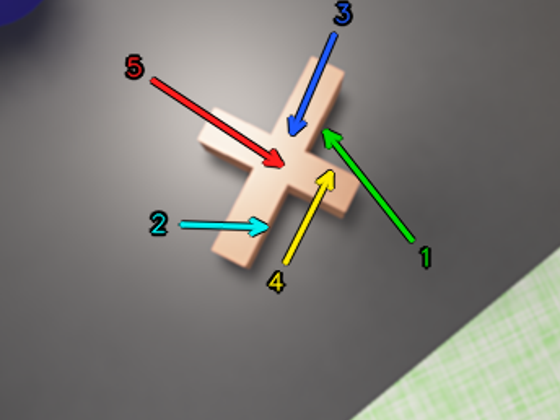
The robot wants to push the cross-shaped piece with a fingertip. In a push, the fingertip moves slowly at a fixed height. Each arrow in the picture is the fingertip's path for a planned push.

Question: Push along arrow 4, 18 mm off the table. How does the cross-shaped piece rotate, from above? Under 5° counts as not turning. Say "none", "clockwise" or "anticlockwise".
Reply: anticlockwise
